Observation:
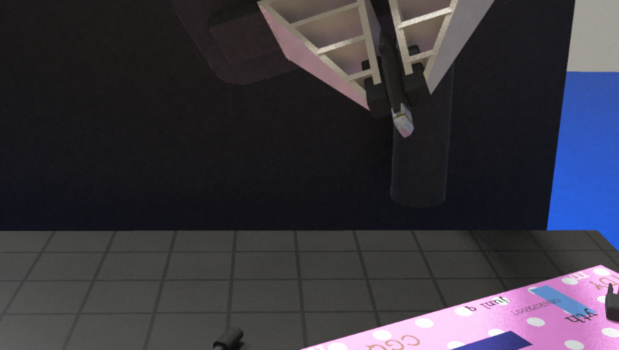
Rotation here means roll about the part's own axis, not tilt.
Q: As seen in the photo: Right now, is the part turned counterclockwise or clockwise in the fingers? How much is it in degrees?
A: counterclockwise, 11.6°
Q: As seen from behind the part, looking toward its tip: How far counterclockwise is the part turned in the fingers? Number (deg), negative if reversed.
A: -11.6
